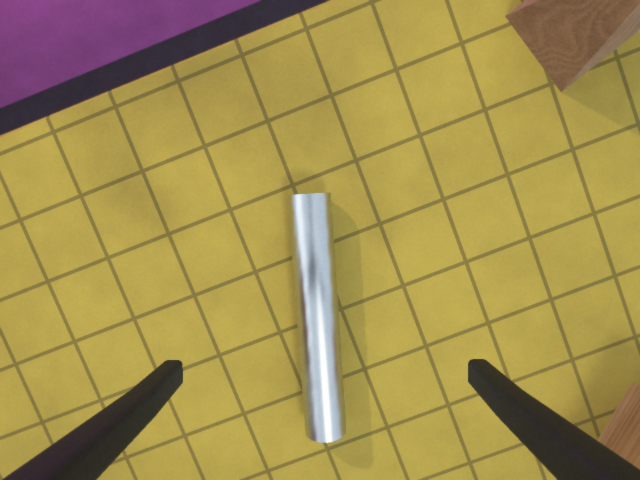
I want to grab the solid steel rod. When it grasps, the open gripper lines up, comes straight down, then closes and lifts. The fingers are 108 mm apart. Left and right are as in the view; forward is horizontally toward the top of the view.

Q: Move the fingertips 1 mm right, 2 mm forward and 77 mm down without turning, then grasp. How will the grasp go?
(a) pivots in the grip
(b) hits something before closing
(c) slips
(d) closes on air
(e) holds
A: e
